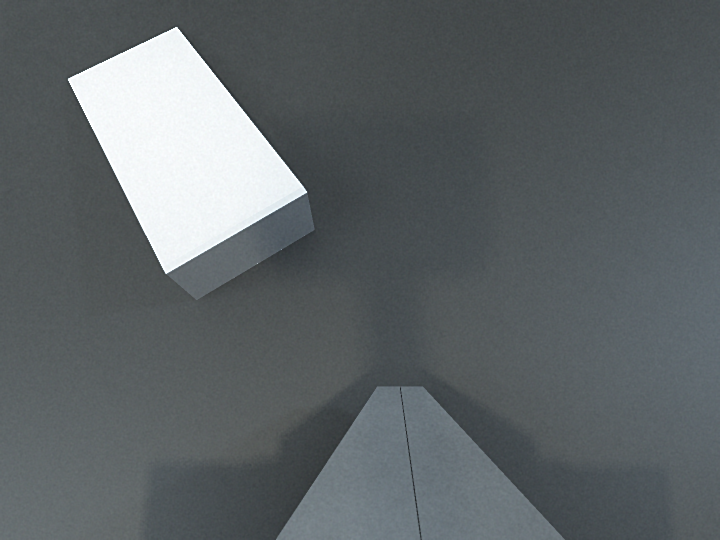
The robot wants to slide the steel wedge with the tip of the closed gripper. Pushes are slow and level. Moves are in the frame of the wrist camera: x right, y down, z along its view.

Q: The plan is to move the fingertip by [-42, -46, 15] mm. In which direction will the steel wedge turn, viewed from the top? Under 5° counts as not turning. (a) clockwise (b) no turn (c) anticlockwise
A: b

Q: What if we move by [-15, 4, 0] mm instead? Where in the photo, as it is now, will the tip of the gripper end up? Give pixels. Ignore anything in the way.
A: [335, 424]

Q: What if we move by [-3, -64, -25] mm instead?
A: [393, 106]
